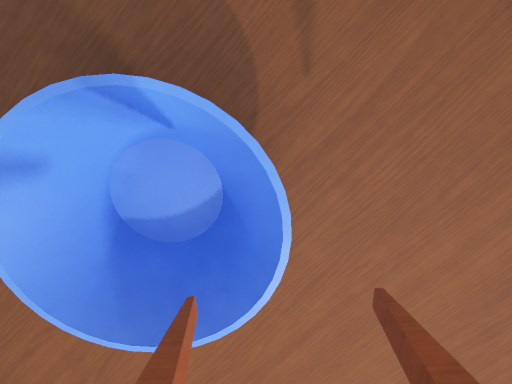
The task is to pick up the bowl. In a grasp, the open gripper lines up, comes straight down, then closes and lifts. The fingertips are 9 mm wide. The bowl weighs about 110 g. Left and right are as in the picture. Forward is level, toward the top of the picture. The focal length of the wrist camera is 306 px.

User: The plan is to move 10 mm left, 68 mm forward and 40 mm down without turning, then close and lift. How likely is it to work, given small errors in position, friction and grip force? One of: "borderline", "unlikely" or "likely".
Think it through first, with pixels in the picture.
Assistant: Open fingertips: (174, 93) and (334, 87)
Their height above the table: 36 mm
Way in: a finger hits the bowl at (163, 94).
Answer: unlikely
